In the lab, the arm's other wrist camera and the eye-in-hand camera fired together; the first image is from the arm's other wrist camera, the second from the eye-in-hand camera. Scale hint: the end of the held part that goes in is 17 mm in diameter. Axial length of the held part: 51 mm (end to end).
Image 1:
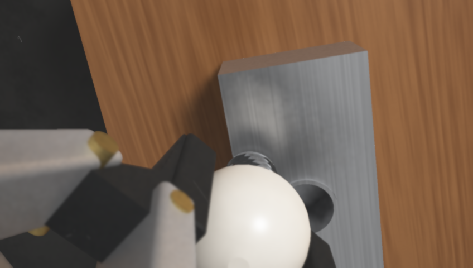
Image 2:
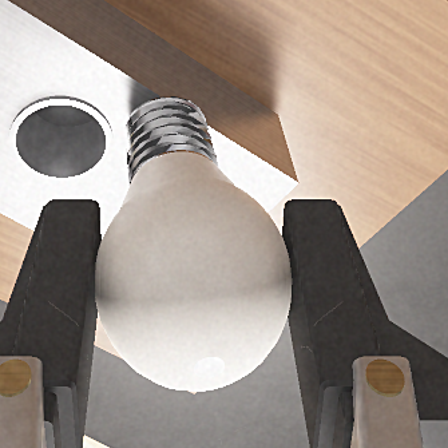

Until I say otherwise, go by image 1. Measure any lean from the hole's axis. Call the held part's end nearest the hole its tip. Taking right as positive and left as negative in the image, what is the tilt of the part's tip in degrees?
2°

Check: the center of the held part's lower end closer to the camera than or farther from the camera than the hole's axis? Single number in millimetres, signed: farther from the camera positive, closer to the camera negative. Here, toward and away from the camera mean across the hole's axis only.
-14

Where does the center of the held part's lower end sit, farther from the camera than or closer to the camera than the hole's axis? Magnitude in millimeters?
14 mm closer

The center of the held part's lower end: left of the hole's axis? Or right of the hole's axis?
Left

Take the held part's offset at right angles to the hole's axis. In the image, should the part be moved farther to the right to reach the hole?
Yes

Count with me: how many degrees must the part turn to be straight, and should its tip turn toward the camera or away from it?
4 degrees, toward the camera.
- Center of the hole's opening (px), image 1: (305, 209)
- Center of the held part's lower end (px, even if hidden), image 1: (250, 176)
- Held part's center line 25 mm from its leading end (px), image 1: (246, 210)
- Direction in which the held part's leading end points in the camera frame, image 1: [0.08, -0.26, 0.96]
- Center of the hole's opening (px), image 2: (61, 142)
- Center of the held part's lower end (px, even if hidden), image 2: (165, 128)
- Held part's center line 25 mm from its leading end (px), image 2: (182, 223)
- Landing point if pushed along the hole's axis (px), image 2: (165, 126)
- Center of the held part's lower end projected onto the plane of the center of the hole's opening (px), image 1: (250, 175)

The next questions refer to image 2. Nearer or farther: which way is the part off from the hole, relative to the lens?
Nearer

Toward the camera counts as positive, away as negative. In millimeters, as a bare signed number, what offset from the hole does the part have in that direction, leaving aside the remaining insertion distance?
4
